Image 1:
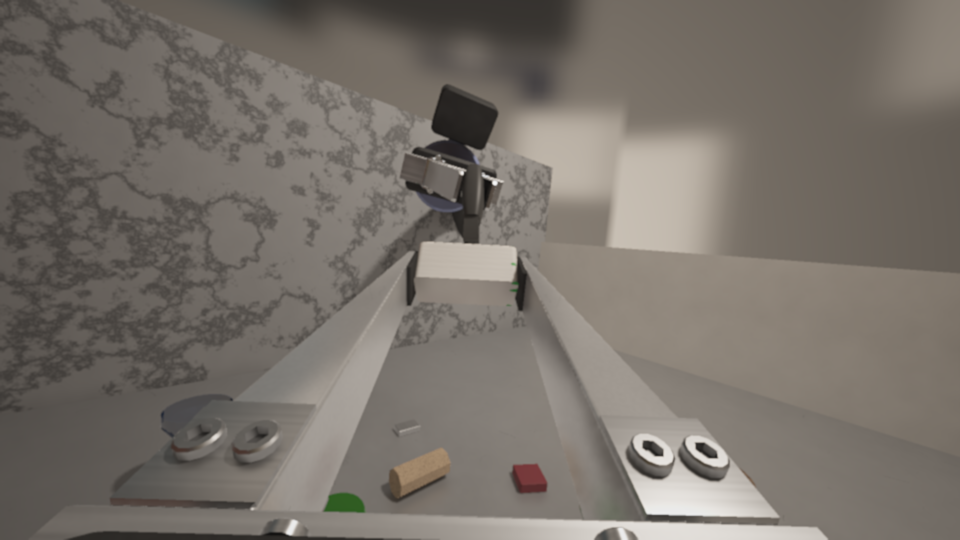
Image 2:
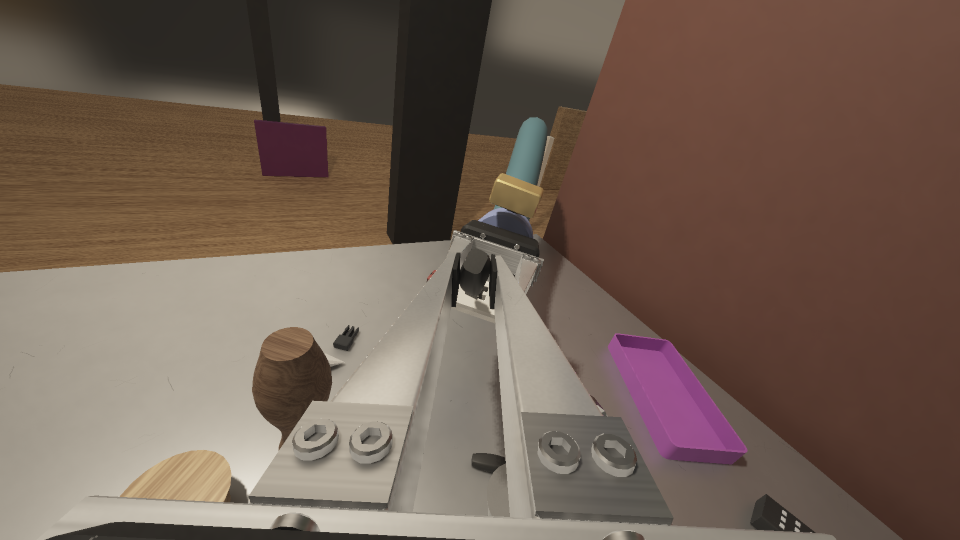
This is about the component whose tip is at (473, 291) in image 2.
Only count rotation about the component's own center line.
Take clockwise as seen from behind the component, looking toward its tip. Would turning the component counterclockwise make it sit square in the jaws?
Yes
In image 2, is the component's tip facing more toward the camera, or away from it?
Away
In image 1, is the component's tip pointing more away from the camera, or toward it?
Toward
